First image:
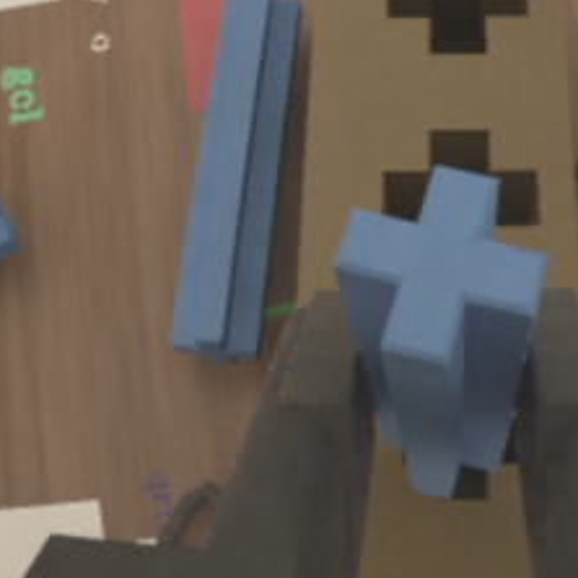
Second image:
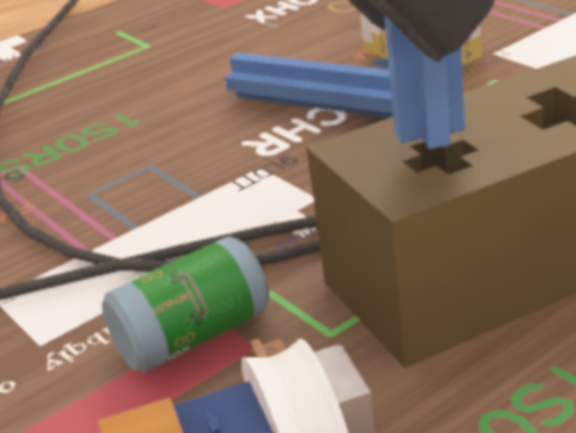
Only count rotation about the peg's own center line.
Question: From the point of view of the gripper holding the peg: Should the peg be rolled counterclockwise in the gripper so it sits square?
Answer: Yes
